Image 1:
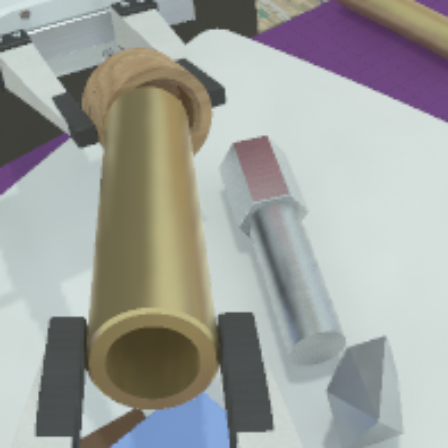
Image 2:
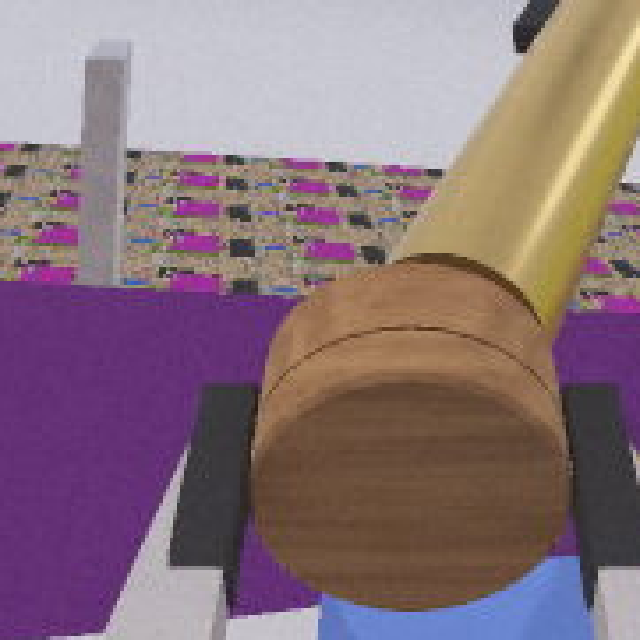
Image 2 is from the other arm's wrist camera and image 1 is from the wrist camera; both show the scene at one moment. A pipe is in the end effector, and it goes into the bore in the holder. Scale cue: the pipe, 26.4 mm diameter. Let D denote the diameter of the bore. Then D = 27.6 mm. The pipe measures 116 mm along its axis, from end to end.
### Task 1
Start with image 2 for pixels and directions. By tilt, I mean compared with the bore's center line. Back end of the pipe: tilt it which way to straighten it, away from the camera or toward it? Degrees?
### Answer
Away from the camera, 2°
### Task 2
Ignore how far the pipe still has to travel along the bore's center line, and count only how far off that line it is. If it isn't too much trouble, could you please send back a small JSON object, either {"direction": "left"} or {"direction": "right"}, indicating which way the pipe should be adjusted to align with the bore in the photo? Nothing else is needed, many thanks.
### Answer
{"direction": "left"}
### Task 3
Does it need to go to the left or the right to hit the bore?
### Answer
left
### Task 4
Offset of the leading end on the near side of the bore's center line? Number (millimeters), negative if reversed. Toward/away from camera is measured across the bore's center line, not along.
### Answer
3.6
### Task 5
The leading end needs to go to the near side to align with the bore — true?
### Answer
no
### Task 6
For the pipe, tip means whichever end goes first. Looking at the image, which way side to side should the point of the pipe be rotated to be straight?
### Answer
Right
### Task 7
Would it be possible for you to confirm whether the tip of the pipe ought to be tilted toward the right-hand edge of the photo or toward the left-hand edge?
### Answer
It ought to be tilted toward the right-hand edge.
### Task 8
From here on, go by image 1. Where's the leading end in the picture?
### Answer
[147, 125]
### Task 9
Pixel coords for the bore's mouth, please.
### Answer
[158, 123]
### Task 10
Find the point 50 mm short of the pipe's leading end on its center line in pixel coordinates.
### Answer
[148, 200]
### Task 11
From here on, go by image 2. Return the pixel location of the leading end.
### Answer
[453, 334]
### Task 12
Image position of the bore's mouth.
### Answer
[410, 386]
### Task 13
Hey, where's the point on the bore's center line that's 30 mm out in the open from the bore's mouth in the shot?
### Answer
[410, 269]
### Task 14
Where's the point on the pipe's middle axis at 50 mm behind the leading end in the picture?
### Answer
[543, 166]
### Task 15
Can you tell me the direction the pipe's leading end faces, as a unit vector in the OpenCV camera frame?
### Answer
[-0.33, 0.52, -0.79]
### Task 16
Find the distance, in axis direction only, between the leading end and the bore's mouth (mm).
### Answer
6.8 mm
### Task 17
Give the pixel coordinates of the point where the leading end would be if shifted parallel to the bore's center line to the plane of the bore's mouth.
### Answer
[454, 363]
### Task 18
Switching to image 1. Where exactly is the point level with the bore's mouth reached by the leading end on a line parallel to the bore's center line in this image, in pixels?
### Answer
[139, 117]
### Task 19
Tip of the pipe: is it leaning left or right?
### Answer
Right.
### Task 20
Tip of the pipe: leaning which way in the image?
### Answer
Right
